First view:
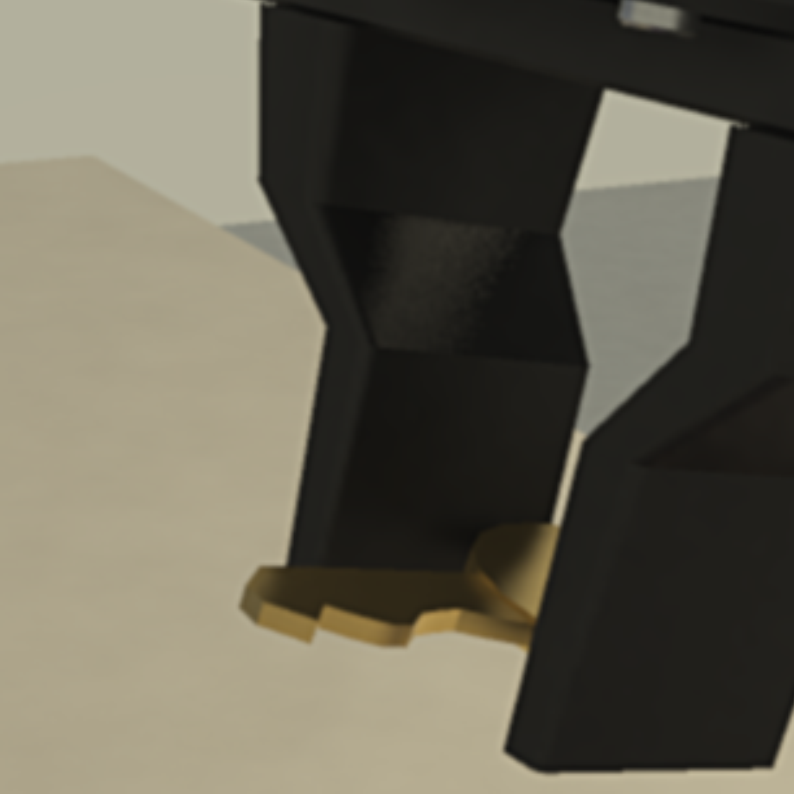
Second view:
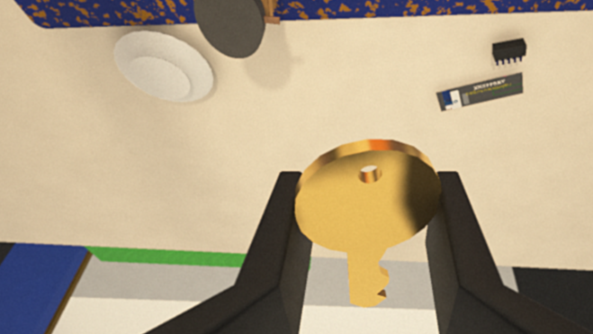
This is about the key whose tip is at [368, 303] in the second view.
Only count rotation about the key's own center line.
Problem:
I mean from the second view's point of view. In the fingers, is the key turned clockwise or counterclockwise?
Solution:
counterclockwise
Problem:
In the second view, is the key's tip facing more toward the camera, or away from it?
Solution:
away
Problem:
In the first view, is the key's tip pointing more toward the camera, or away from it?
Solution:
toward
